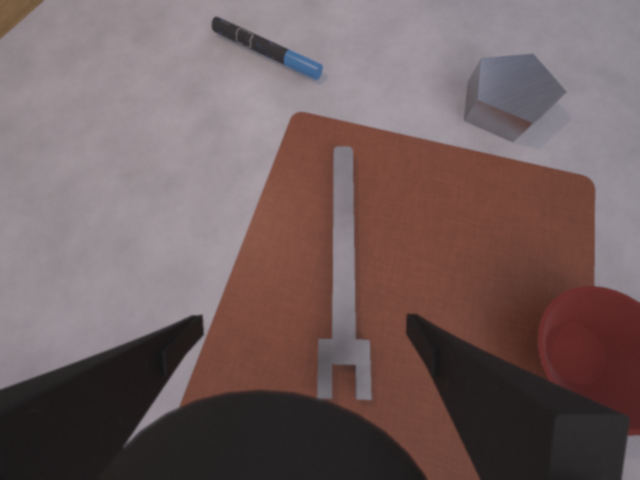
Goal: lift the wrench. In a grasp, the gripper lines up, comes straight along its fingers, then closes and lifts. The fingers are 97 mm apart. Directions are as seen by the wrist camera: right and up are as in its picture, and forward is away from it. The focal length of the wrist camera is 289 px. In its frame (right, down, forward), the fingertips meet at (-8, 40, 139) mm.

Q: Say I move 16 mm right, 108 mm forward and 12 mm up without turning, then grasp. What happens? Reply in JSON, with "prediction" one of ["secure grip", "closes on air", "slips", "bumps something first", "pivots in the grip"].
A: {"prediction": "secure grip"}

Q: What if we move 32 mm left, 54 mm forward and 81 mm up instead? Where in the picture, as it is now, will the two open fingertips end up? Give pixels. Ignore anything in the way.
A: (188, 179) and (333, 177)

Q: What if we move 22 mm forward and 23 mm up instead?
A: (220, 272) and (393, 270)
